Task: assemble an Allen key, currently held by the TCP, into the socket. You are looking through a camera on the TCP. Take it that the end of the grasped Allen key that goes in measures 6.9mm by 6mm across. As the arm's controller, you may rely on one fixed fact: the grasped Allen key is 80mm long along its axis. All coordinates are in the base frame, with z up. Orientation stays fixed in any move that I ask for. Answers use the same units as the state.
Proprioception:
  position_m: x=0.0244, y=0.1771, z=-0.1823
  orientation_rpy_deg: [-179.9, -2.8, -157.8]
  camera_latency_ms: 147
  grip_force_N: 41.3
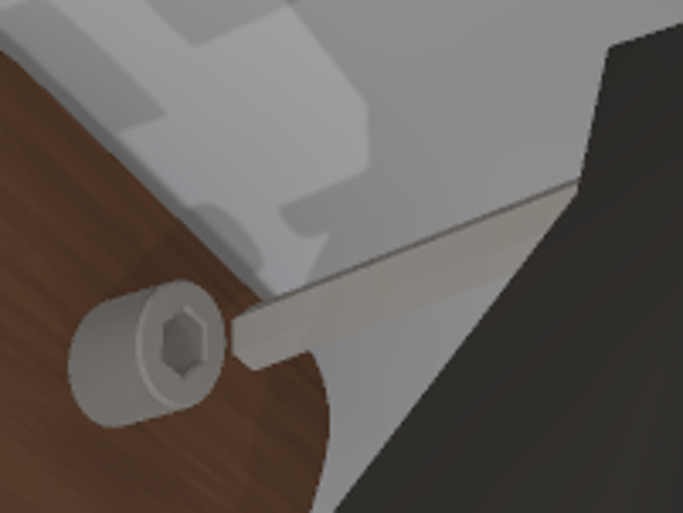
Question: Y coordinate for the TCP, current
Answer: 0.1771 m
